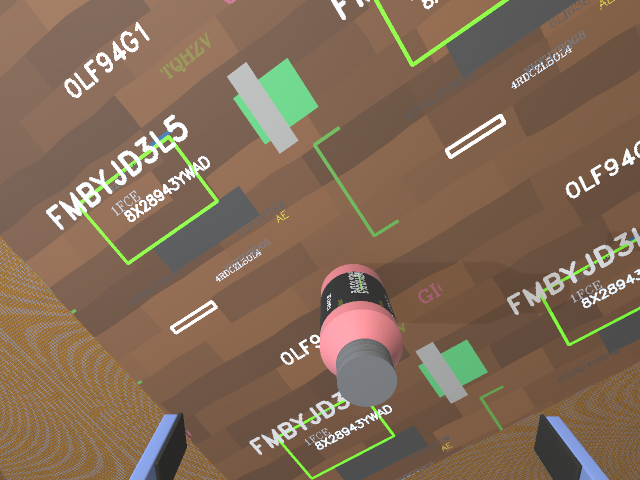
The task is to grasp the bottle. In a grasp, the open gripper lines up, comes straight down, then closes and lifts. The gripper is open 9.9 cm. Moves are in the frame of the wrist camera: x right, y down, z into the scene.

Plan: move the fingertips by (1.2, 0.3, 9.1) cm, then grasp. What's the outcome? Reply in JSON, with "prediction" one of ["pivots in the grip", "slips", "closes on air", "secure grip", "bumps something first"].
{"prediction": "secure grip"}

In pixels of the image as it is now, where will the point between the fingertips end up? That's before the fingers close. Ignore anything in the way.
(366, 351)
